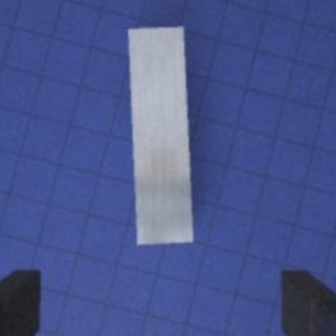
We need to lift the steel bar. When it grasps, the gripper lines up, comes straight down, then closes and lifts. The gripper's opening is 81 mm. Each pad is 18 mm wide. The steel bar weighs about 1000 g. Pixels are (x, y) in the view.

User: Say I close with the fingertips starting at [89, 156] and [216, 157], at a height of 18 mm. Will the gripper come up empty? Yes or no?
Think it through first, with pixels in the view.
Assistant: Way in: clear.
The fingers overlap it by 13 mm from their tips.
Width at the pads: 32 mm
Once gripped, the pads press on it head-on.
Weight: about 1000 g
Center of mass: [160, 136], 13 mm horizontally from the middle of where it's gripped
The pads can hold that.
Answer: No
